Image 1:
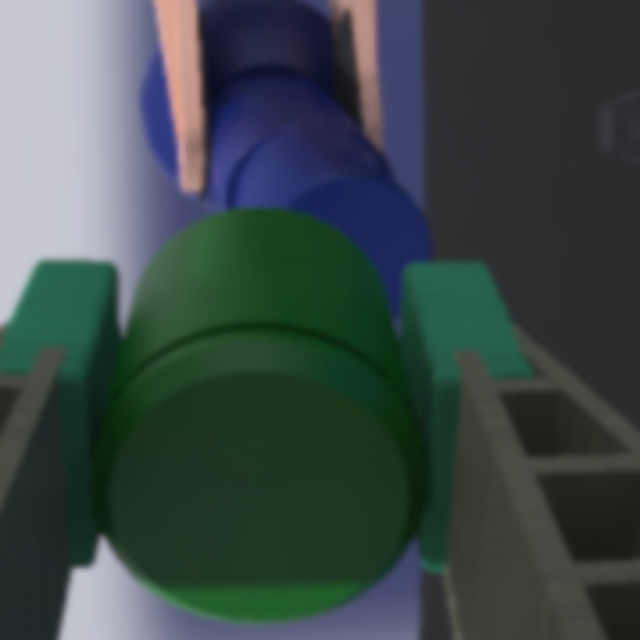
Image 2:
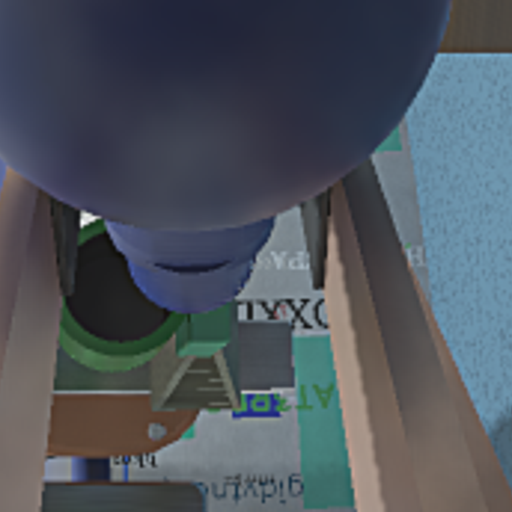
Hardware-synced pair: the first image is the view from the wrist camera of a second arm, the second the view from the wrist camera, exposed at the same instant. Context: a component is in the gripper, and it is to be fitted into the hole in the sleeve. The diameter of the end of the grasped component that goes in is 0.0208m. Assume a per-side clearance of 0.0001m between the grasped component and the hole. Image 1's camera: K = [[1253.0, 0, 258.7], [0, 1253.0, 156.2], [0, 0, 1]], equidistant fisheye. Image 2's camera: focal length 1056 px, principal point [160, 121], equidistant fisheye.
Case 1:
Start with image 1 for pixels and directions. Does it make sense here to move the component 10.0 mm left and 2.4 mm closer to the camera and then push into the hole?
Not yet. Tilt the component's tail end 8° right and 2° closer to the camera, pivoting on its tip. Then make that move, and guide it straight in.
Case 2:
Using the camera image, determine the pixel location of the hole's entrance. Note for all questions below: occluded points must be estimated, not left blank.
[260, 331]
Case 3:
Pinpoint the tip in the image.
[347, 259]
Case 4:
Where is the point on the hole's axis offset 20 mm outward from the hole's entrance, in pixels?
[260, 258]
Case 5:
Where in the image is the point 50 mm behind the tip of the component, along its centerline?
[286, 156]
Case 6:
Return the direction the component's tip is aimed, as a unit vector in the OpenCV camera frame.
[0.12, 0.24, -0.96]
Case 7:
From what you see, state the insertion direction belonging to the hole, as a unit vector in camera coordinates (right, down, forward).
[0.00, 0.29, -0.96]
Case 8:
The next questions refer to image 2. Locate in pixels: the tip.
[191, 252]
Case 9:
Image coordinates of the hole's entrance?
[120, 285]
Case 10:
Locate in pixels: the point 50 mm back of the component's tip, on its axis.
[188, 144]
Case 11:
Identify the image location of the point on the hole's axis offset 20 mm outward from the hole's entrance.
[127, 264]
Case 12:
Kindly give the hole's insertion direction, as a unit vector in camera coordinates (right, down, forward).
[-0.09, 0.32, 0.94]
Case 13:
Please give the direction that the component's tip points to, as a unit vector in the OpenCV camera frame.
[0.03, 0.37, 0.93]
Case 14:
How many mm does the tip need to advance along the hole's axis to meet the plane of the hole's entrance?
23.4 mm
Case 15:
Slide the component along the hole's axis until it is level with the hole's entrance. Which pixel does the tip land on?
[176, 278]
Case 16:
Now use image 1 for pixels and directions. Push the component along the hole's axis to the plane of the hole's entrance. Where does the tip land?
[362, 344]
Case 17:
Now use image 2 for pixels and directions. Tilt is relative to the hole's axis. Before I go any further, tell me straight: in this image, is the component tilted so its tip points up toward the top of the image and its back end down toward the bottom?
No
